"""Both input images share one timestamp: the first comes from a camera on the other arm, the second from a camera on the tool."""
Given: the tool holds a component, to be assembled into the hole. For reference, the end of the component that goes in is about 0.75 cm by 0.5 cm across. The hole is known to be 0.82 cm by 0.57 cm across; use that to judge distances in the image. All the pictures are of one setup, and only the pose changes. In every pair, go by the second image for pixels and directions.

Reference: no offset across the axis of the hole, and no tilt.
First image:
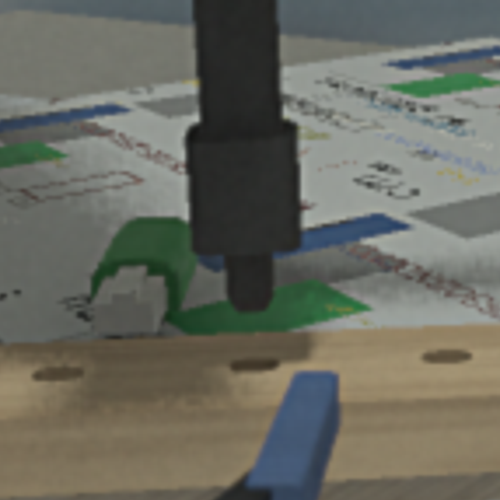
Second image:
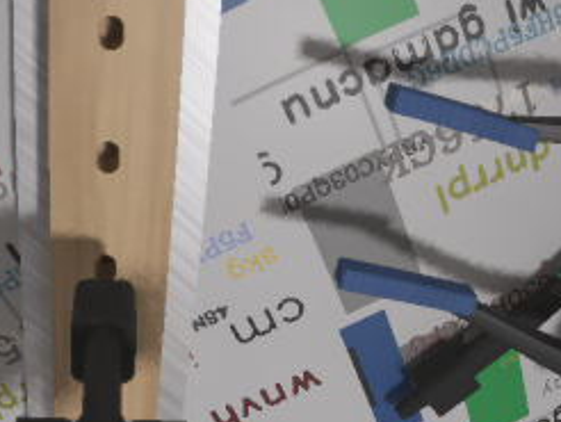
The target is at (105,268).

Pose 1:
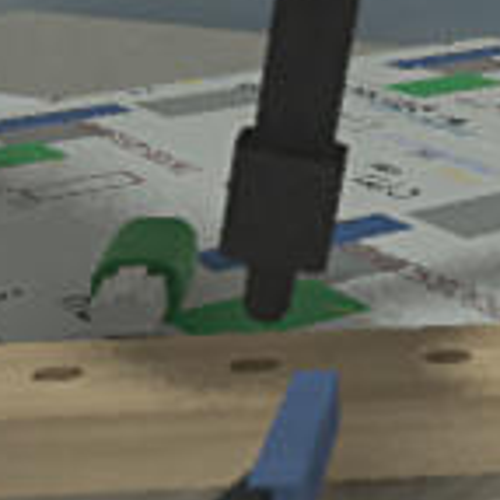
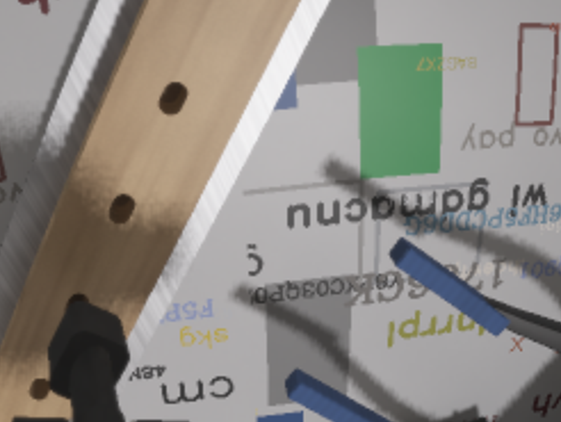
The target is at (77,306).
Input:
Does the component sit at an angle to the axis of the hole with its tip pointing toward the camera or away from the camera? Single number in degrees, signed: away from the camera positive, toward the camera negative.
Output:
10.6
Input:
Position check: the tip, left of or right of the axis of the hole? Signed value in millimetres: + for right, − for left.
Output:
1.7
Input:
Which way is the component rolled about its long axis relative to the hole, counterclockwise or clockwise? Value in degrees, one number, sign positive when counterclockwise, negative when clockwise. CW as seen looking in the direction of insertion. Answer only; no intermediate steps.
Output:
-4.7
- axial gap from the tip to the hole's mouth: 8.1 mm

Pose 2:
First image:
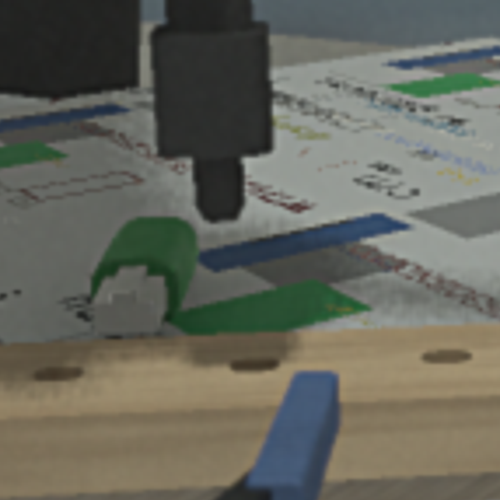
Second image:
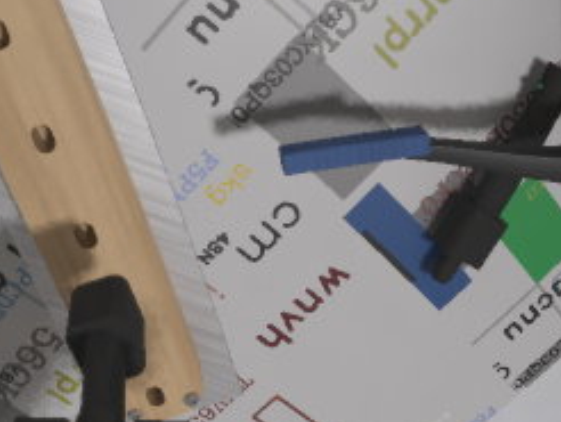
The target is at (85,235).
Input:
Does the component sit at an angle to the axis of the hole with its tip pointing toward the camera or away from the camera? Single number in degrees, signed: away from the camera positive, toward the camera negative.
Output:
-0.3
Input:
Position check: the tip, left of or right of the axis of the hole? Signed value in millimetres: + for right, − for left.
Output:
6.9
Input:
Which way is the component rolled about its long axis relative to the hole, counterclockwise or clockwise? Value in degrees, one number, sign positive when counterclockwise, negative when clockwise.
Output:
0.8
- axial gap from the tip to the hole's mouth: 25.9 mm

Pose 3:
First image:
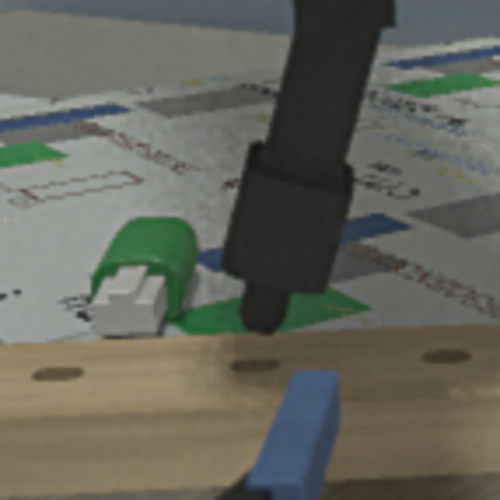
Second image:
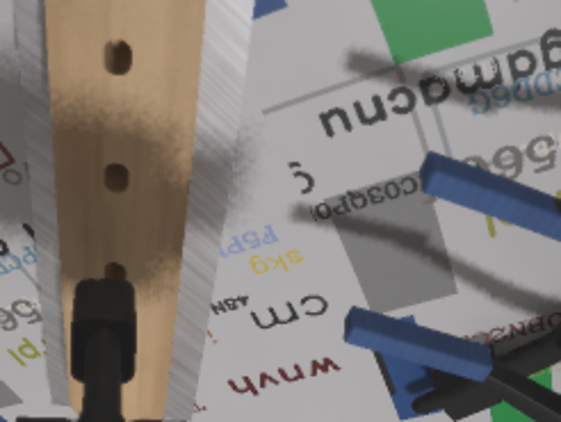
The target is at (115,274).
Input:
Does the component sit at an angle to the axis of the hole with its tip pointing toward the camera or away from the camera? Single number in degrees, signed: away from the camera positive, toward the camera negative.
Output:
17.3
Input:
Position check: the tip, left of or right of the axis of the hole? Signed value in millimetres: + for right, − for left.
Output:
-1.8
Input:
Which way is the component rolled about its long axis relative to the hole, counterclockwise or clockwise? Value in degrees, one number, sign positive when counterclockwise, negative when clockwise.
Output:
0.0
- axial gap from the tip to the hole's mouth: 5.4 mm

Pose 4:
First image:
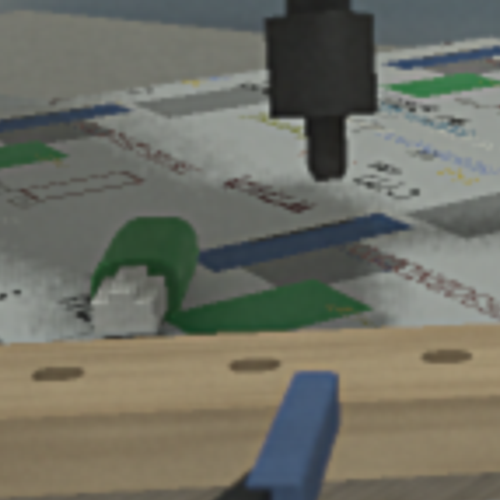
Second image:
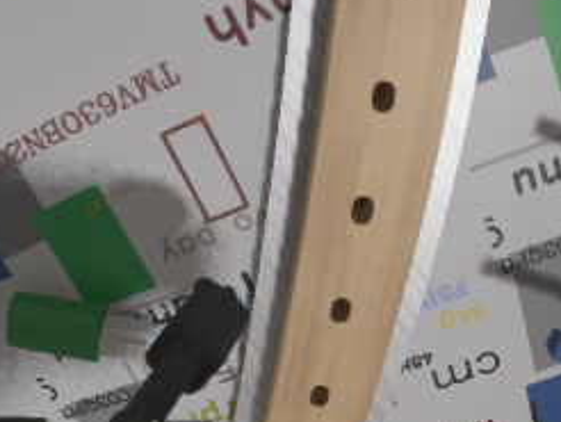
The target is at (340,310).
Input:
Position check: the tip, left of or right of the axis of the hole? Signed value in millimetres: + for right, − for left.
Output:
-29.3
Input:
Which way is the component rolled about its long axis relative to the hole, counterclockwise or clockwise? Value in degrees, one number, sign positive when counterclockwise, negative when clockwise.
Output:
-28.7
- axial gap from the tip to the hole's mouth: 20.8 mm

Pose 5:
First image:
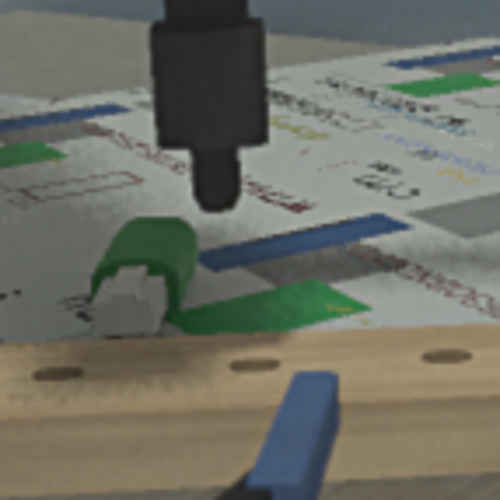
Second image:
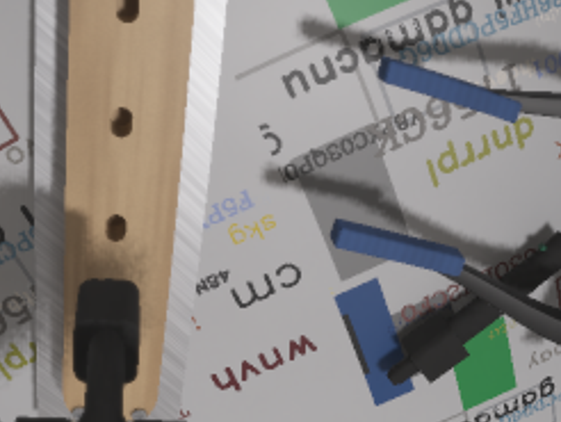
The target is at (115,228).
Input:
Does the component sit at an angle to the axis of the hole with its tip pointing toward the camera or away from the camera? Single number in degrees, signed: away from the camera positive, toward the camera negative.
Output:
0.0
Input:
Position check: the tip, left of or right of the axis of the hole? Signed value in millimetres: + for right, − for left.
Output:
-1.6
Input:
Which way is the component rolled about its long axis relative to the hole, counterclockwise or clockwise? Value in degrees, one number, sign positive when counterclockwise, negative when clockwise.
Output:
1.1
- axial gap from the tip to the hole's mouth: 25.3 mm
